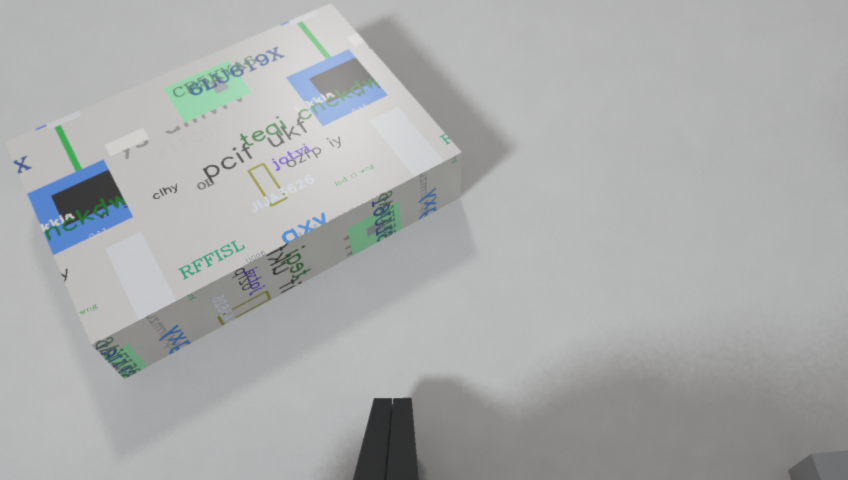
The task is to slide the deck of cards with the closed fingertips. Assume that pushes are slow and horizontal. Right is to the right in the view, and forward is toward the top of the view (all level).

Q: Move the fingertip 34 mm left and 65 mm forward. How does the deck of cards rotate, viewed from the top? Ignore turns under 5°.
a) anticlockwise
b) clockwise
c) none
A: a
